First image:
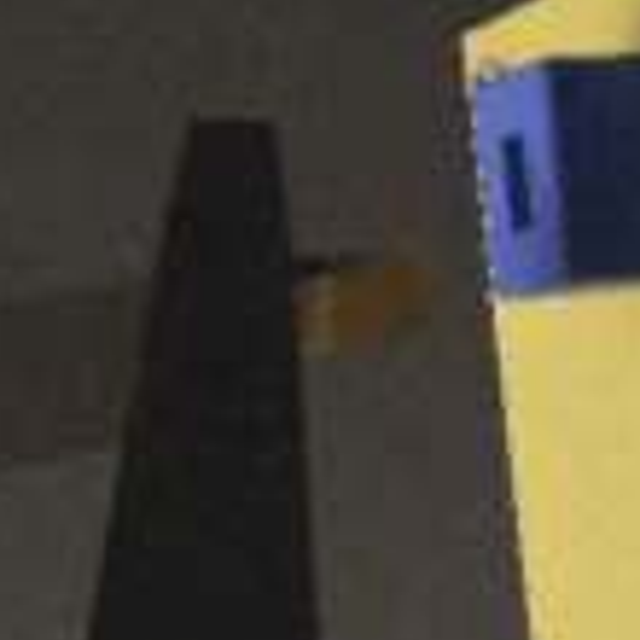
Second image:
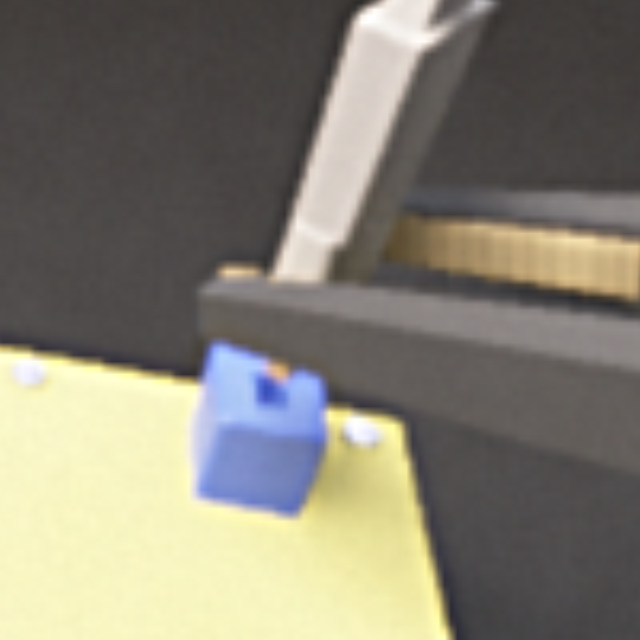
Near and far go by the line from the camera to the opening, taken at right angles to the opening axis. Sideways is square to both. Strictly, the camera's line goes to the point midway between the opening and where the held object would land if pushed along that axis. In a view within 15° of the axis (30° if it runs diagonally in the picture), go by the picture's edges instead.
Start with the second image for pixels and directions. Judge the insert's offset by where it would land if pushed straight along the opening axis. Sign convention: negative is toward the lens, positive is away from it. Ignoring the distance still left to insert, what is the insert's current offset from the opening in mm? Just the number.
-6.6

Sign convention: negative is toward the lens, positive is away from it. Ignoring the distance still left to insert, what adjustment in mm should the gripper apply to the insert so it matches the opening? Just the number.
6.6

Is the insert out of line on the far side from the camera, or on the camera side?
On the camera side, 6.6 mm.

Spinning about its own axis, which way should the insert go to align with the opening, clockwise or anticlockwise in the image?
It should go anticlockwise.

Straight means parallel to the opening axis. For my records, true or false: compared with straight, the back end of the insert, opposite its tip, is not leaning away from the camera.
True

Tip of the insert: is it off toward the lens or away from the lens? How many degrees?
Away from the lens, 5°
